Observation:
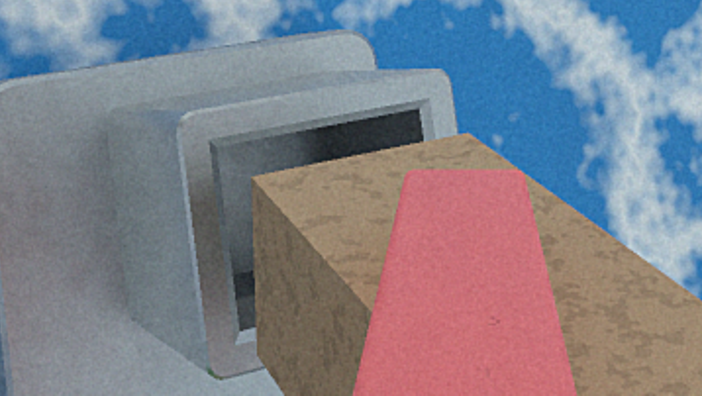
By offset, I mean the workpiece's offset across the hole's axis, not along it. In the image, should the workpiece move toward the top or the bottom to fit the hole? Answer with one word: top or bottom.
top
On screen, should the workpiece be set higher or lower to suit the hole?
higher
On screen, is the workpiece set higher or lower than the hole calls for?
lower
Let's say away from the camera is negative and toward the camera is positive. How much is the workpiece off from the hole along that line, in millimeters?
+3.0 mm
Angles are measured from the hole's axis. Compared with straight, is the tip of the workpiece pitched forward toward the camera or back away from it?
The tip is pitched forward toward the camera.
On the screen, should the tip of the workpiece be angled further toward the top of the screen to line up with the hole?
No
